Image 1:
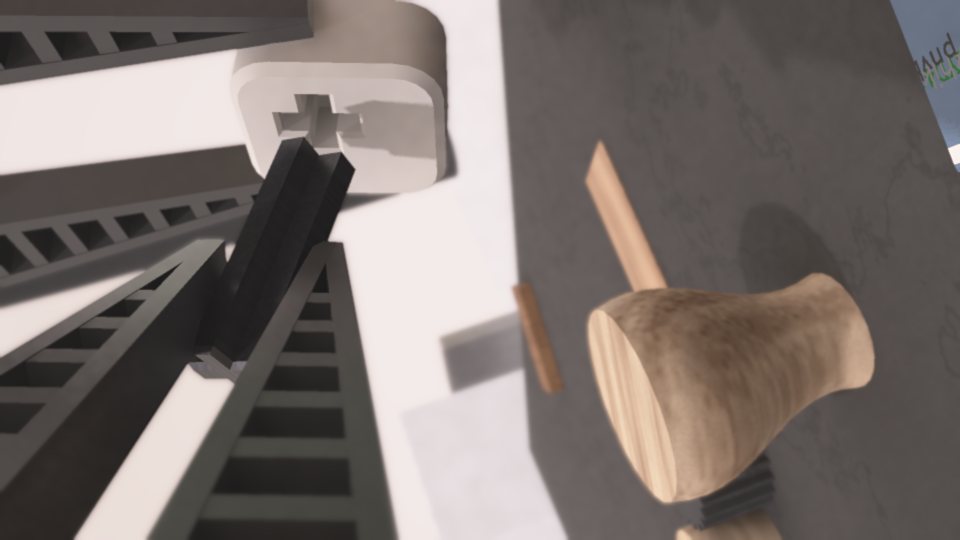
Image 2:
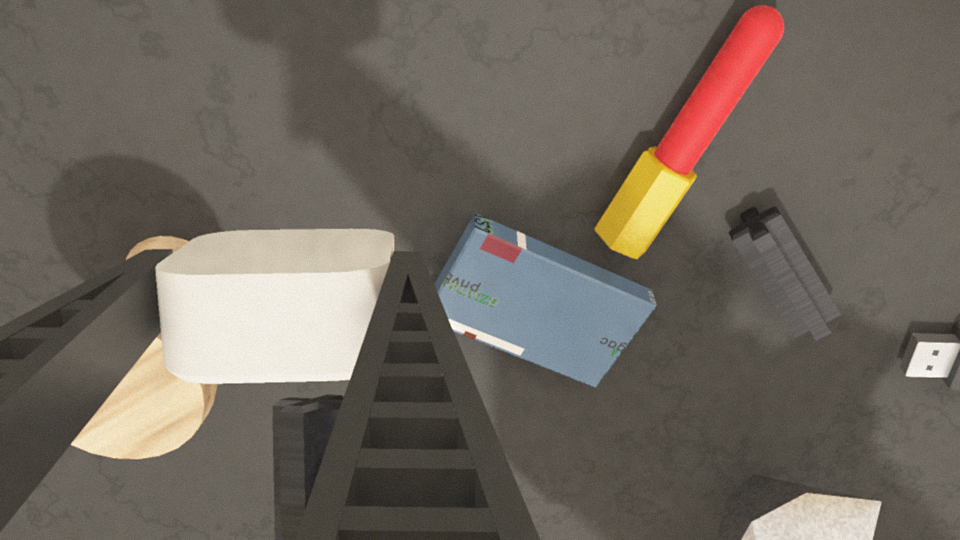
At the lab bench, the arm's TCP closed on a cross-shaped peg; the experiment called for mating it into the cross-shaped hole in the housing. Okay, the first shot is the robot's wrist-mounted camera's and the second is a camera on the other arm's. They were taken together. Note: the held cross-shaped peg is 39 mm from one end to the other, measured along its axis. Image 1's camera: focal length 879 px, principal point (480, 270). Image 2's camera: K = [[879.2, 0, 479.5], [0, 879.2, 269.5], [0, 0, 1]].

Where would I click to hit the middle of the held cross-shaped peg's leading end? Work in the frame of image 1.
(317, 161)
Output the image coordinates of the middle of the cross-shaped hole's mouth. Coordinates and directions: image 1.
(320, 125)
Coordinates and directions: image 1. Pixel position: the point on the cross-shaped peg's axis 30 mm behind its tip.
(251, 319)
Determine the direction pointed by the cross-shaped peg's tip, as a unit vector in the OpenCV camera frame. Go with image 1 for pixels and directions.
[0.22, -0.83, 0.52]
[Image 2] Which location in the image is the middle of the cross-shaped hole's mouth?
(311, 353)
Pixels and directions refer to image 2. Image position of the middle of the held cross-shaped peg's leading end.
(315, 400)
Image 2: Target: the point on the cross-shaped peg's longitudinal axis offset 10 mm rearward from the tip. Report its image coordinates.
(316, 463)
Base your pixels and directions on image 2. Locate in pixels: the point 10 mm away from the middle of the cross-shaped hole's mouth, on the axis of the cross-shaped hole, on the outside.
(313, 414)
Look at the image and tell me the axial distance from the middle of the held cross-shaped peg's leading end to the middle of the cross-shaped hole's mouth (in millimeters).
7.8 mm
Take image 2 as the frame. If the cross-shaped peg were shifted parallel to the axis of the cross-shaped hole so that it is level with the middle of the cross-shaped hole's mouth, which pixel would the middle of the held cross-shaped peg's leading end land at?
(312, 352)
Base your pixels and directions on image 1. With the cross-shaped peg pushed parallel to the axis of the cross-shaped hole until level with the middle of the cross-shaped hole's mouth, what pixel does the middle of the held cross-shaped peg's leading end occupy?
(322, 124)
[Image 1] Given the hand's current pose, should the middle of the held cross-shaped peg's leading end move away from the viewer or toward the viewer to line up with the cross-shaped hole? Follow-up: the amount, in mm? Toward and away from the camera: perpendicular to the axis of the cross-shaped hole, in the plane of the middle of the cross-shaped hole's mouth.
Away, 0.3 mm
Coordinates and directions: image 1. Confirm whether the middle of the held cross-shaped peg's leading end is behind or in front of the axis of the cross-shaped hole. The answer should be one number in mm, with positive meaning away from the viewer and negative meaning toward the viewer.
-0.3
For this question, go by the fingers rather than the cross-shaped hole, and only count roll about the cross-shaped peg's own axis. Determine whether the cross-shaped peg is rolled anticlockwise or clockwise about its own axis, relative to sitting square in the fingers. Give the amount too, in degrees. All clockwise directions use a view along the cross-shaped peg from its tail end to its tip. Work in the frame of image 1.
Anticlockwise, 26 degrees
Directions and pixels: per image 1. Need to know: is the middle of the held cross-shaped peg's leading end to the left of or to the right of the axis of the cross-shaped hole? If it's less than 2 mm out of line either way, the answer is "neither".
neither
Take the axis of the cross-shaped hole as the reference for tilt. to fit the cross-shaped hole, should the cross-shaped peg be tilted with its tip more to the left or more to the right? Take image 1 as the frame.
left
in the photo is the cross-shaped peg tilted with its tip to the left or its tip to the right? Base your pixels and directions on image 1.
right
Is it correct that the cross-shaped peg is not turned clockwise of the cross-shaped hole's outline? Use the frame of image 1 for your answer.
Yes
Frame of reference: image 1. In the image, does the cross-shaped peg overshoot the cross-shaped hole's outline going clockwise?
No.
